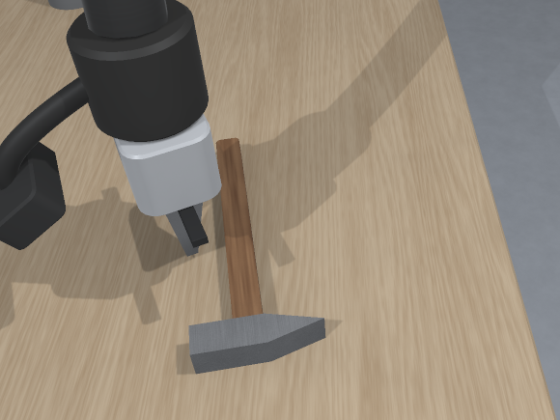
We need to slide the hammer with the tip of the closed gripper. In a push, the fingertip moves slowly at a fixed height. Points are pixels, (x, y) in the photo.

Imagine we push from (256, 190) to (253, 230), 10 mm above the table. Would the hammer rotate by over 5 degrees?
No
